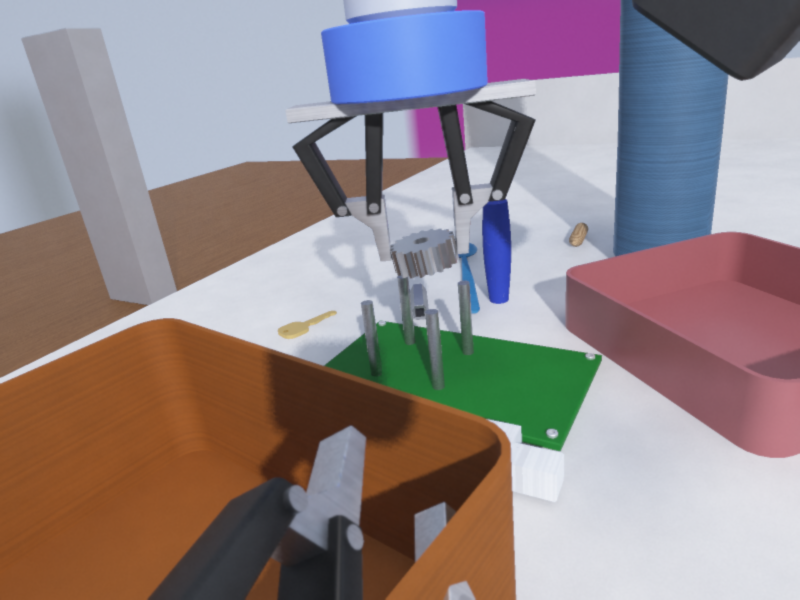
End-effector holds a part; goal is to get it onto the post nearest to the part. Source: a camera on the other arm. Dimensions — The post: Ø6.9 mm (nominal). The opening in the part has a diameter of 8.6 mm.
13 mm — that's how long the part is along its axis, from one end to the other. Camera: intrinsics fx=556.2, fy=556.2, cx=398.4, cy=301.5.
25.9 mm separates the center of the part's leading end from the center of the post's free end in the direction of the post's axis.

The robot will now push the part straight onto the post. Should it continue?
Not yet. Swing the part's back end 8° to the right, pivoting on its leading end. Then slide it straight on.
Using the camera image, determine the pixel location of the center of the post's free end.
[431, 311]
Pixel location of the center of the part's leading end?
[427, 264]
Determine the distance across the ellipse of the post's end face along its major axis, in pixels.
13 px
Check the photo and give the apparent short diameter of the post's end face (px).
6 px
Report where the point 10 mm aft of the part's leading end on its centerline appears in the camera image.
[422, 246]
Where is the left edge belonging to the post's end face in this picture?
[425, 312]
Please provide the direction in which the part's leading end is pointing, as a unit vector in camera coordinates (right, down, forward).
[0.25, 0.89, 0.39]
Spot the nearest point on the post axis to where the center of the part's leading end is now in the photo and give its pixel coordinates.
[427, 264]
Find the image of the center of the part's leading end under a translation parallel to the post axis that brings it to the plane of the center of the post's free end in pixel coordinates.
[431, 311]
